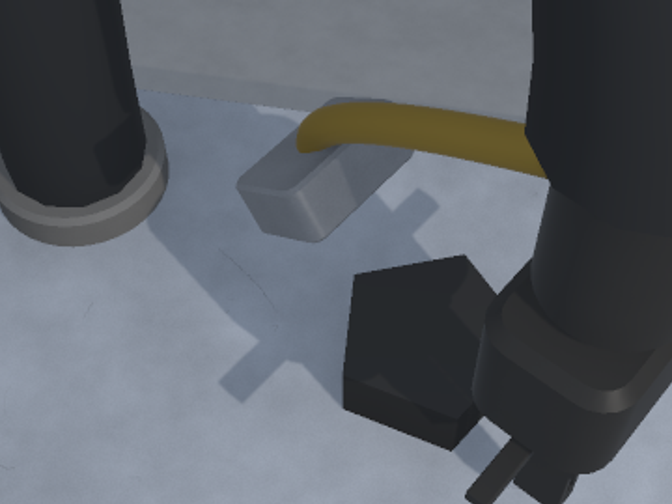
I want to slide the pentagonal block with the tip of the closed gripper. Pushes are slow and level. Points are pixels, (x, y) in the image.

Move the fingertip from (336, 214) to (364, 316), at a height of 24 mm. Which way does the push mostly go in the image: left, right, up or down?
down

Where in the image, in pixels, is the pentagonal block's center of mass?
(427, 348)

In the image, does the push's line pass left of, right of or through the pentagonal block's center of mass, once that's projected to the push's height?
Left of it

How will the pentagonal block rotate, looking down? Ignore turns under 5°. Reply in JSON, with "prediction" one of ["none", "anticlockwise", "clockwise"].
{"prediction": "anticlockwise"}
